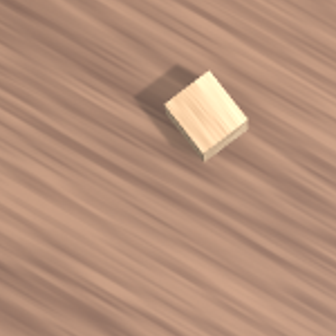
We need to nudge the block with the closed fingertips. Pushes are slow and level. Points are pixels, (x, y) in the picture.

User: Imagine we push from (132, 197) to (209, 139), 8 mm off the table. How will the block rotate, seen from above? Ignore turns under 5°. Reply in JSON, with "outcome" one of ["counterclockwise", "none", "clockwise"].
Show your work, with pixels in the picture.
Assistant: In the picture, it goes mostly right.
The center of mass is at (206, 116).
The push's line passes below the center of mass.
Pushing right, below the center of mass, turns it counterclockwise.
Answer: {"outcome": "counterclockwise"}
